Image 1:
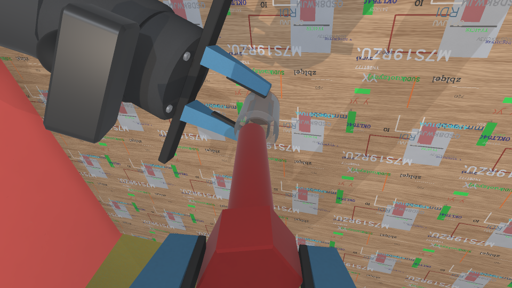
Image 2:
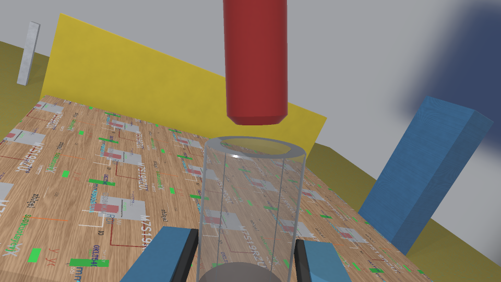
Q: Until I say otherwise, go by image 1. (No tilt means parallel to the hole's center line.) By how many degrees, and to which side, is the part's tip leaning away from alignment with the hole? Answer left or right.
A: 4 degrees, left
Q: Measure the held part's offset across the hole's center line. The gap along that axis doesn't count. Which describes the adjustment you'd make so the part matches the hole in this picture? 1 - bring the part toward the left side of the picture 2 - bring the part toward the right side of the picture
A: 2
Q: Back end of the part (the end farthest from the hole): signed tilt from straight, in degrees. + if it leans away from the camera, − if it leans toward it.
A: -6°
